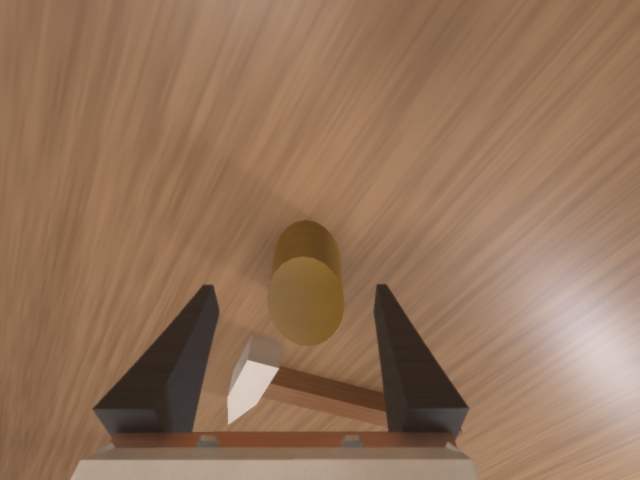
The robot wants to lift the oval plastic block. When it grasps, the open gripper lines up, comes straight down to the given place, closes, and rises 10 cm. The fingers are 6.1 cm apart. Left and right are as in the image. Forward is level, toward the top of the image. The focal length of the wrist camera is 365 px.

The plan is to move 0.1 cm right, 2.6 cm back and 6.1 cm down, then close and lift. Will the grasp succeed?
Yes.

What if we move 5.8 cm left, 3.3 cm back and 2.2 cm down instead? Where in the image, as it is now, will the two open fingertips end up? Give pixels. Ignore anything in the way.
[119, 313] and [244, 313]

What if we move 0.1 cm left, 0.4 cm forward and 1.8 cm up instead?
[200, 328] and [380, 328]
